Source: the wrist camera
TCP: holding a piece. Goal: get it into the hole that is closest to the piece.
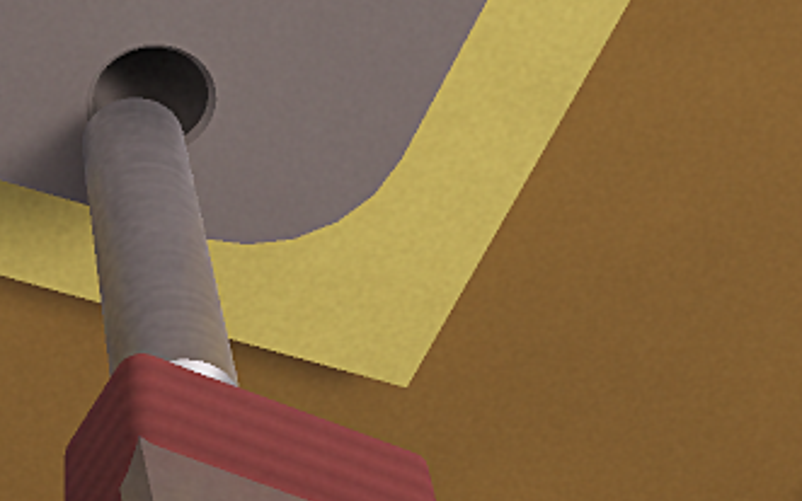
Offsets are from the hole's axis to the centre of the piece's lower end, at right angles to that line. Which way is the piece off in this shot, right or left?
It's off to the left.

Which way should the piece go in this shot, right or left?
It should go right.

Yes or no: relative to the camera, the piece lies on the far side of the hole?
Yes
